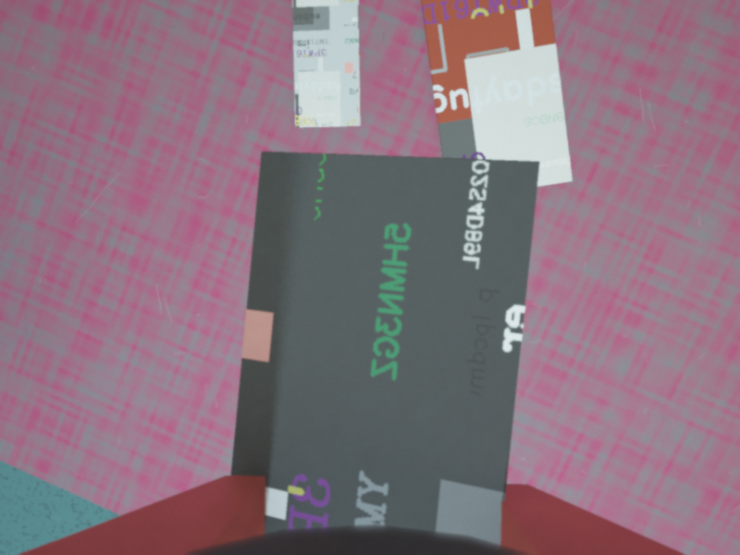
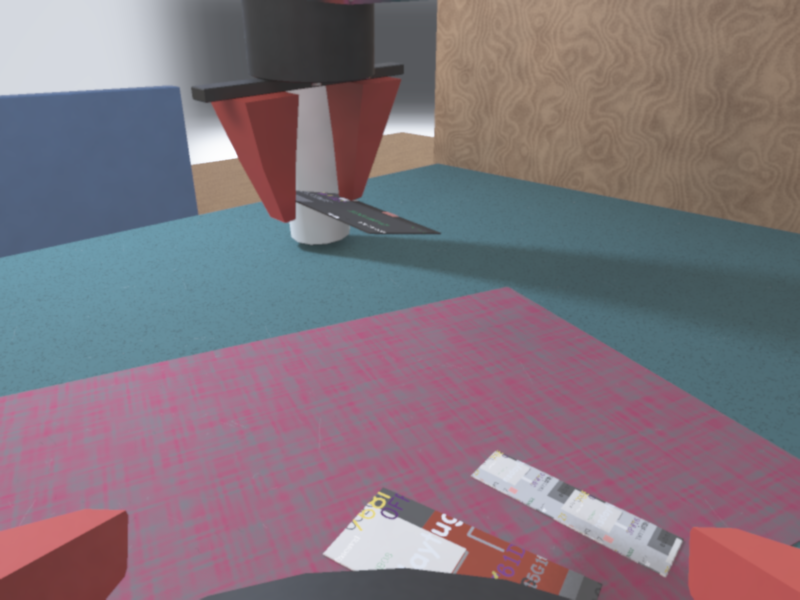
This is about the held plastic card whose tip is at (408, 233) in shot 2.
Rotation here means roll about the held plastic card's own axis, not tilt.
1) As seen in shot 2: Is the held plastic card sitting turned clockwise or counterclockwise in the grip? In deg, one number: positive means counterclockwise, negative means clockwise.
-16

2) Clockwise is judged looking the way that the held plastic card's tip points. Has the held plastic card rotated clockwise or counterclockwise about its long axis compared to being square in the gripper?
counterclockwise

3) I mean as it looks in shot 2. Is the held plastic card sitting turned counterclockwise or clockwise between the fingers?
clockwise

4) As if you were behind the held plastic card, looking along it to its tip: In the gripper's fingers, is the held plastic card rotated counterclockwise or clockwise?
counterclockwise
